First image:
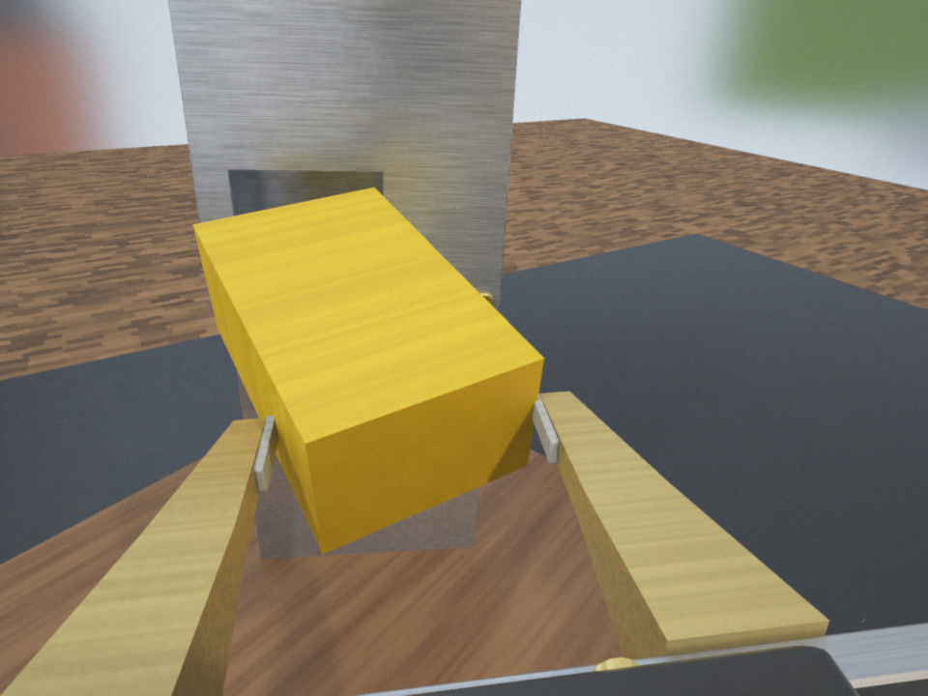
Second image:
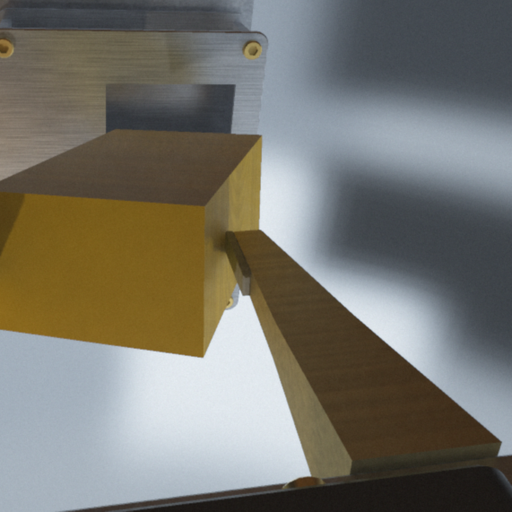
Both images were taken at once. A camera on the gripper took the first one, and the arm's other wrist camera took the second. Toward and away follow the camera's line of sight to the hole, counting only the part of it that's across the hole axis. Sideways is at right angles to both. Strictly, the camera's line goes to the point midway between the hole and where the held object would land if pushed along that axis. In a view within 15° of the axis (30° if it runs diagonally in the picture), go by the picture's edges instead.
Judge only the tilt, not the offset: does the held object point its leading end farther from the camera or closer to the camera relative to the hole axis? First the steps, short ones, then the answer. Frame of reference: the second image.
Leading end at (186, 180)
50 mm back along its center line: (126, 236)
If it were straight, that would be at (222, 284)
The difference has a component of 62.9 px closer to the camera
At about 3.98 px/mm, that's 62.9 / 3.98 = 15.8 mm
Its tail end leans asin(15.8 / 50) = 18° that way, so its leading end points farther from the camera
Answer: farther
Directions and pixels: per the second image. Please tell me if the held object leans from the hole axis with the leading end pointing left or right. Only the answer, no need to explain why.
right
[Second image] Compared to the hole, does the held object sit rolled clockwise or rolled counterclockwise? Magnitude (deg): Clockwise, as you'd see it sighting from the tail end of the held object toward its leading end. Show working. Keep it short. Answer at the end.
Across its leading end, its midline runs from (116, 176) to (260, 184)
Matched to the hole, that would run from (116, 171) to (260, 189)
So it's rolled about 4° counterclockwise
Answer: 4° counterclockwise
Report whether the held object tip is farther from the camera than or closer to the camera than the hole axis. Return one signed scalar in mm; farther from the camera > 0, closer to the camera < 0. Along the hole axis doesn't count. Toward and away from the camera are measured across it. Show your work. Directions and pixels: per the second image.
The second image: leading end at (186, 180), hole at (169, 125)
The first image: leading end at (295, 257), hole at (309, 220)
Let g be the gap along the axis, d the offset away from the second image's camera, and s the offset to the right in the second image
s ≈ -0.7 mm
In the second image it looks 16.2 mm out along the axis: 0.38 g + 0.92 d = 16.2
In the first image it looks 9.4 mm out along the axis: 0.3 g - 0.74 d + 0.61 s = 9.4
Solving: g = 37.7 mm, d = 2.0 mm
Answer: +2.0
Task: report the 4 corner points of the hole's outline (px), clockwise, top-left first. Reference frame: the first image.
(227, 169), (383, 171), (384, 266), (238, 266)
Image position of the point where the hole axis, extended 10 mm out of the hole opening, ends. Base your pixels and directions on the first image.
(306, 230)
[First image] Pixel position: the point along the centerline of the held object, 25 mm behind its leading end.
(334, 313)
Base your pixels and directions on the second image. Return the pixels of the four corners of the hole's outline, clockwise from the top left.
(105, 83), (235, 84), (228, 162), (105, 164)
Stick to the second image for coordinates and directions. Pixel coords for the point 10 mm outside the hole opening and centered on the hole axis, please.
(173, 136)
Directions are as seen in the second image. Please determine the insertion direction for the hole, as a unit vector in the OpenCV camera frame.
[-0.12, -0.45, 0.88]
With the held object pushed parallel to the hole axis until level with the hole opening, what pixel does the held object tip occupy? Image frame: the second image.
(169, 130)
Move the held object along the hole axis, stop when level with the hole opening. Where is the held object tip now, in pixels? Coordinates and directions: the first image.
(309, 213)
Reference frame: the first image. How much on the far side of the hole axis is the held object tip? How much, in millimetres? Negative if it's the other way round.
-1.8
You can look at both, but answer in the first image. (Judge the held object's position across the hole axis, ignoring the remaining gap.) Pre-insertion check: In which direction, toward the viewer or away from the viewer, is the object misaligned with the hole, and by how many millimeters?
Toward the viewer, 1.8 mm
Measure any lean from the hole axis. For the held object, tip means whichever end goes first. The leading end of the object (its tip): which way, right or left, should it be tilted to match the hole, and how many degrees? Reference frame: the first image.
Right, 26°
